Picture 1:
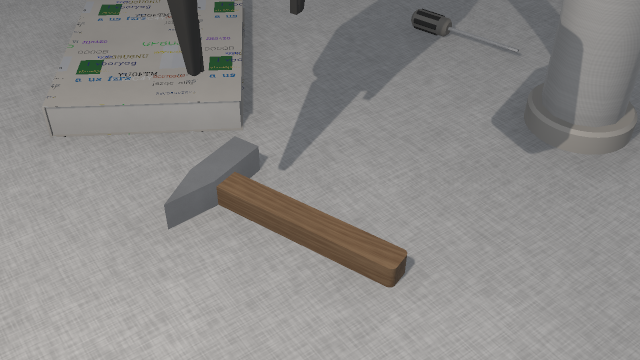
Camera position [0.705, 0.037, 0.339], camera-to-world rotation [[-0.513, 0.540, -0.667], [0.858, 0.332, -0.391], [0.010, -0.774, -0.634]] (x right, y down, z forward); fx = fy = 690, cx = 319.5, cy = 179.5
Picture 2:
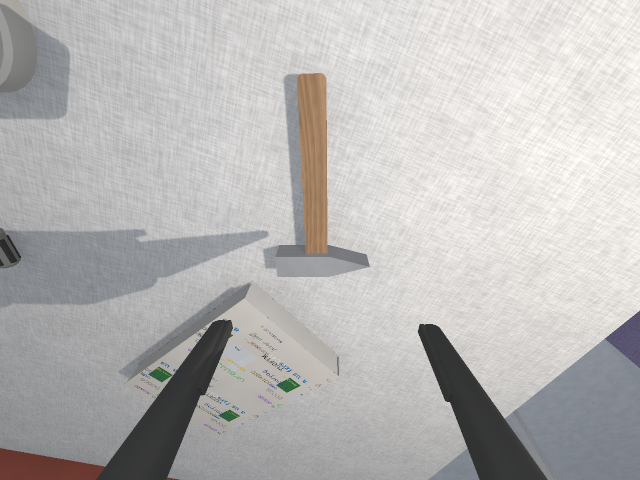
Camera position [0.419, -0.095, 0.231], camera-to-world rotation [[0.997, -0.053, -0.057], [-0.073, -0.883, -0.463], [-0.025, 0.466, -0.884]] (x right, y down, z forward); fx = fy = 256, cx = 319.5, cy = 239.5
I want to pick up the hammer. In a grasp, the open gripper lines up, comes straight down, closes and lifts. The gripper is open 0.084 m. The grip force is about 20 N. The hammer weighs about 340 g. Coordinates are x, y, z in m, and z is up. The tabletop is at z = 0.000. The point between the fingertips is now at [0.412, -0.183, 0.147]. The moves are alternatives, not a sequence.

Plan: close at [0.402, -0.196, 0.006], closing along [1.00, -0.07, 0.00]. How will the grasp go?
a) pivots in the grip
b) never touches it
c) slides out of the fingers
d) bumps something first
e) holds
e

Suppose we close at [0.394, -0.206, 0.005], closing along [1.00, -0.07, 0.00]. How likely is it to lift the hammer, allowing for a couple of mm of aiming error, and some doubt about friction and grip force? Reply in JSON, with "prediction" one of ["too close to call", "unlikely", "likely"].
{"prediction": "likely"}

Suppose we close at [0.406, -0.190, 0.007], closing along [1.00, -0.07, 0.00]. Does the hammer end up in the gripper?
Yes.

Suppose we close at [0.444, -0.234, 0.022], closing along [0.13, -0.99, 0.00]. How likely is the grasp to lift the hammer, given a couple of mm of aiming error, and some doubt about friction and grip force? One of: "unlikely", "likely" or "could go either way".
could go either way

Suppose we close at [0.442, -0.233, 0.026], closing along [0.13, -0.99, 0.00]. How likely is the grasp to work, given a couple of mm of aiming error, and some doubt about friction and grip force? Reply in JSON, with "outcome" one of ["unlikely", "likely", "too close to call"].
{"outcome": "unlikely"}

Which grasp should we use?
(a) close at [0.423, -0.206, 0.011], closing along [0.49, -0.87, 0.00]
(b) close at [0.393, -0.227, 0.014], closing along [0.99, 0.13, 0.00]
(b)
